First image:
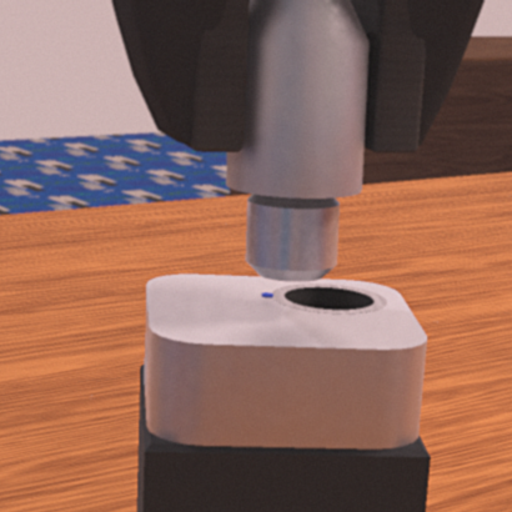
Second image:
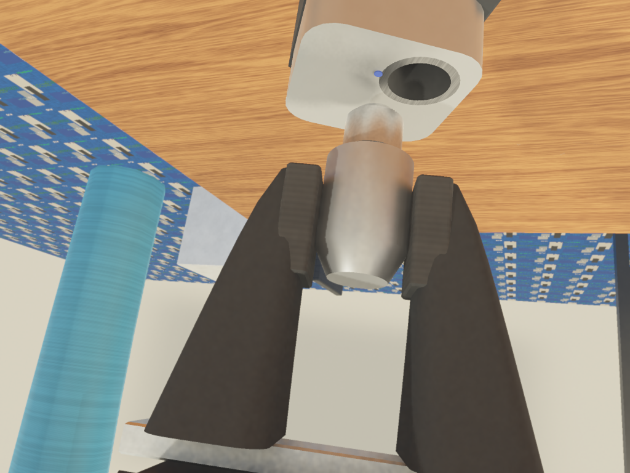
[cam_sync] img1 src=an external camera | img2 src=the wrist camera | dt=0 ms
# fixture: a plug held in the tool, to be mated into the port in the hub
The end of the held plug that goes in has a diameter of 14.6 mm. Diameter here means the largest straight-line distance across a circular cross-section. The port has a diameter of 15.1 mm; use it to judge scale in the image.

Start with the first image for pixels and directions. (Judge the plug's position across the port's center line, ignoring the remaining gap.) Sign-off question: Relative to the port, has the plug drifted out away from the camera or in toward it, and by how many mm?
In toward the camera, 10 mm
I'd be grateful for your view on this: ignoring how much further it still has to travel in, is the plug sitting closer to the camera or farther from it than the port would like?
closer
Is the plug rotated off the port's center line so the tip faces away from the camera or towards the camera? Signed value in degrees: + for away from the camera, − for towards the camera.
-2
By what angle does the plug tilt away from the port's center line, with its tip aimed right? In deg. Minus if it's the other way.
1
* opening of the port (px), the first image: [329, 298]
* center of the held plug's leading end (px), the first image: [290, 275]
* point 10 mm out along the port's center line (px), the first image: [333, 239]
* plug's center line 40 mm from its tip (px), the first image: [300, 15]
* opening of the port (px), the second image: [418, 82]
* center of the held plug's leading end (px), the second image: [375, 114]
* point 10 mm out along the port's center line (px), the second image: [416, 119]
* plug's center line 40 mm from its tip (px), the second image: [358, 265]
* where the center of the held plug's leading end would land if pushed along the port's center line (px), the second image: [377, 94]
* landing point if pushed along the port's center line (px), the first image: [288, 310]
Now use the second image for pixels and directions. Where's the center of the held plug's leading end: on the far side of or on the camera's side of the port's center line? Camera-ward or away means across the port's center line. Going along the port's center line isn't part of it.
far side
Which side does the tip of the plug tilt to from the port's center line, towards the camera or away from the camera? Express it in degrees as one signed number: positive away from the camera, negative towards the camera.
2
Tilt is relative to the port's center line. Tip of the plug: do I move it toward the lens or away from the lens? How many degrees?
Toward the lens, 2°
